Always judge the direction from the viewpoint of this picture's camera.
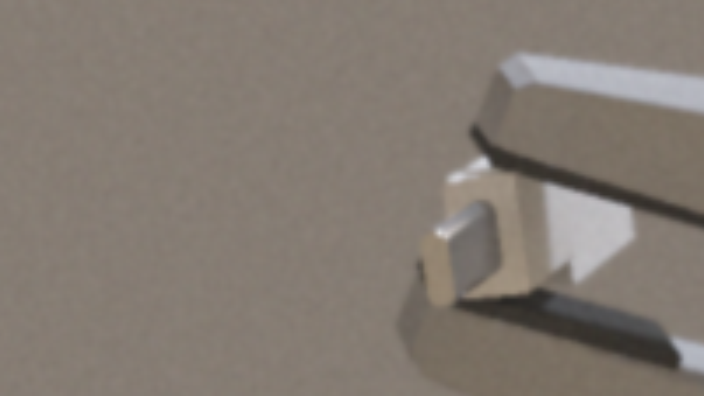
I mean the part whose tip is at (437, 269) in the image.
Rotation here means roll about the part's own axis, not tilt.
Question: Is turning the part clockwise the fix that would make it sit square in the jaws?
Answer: yes

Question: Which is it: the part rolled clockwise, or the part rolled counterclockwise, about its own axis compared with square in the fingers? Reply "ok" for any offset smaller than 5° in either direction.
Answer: counterclockwise
